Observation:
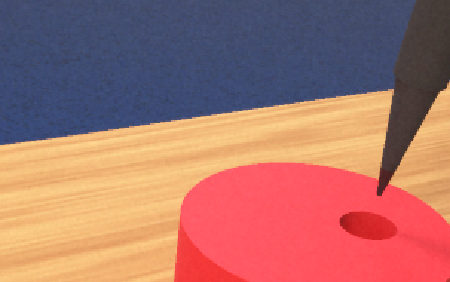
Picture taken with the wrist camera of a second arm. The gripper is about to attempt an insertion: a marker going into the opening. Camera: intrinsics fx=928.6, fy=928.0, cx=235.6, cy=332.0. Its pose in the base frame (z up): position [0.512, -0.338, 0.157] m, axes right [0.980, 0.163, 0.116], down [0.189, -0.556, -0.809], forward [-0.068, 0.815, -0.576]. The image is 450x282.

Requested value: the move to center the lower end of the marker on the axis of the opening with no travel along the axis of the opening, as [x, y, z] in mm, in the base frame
[-1.1, -2.0, 0.0]
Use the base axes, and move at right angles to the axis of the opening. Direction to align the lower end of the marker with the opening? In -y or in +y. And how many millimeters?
-y, 2 mm
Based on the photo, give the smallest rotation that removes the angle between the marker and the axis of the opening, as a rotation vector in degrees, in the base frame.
[1, -6, 0]
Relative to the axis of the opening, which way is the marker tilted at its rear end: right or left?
right
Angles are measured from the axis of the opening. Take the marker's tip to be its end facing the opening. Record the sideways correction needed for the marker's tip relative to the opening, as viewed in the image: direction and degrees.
Right, 6°
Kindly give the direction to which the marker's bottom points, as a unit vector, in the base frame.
[-0.10, -0.01, -0.99]
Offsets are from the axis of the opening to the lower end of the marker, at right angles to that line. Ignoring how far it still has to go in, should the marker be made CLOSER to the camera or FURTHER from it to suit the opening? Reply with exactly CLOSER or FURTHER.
CLOSER
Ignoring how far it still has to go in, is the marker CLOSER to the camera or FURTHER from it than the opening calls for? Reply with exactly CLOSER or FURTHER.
FURTHER
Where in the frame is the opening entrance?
[368, 225]
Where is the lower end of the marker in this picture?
[378, 195]
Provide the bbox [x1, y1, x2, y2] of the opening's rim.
[339, 211, 396, 240]
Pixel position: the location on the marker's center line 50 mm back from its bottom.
[440, 19]
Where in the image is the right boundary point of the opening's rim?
[397, 231]
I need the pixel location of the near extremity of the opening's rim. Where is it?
[365, 239]
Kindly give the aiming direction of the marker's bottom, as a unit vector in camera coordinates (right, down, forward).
[-0.22, 0.79, 0.57]
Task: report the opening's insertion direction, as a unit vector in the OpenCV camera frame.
[-0.12, 0.81, 0.58]
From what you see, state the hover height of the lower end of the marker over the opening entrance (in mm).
9 mm
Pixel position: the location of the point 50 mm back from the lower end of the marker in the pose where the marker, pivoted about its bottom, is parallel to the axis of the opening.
[419, 15]
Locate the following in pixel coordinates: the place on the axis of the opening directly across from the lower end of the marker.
[374, 197]
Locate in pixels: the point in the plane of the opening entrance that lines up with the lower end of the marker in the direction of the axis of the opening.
[372, 223]
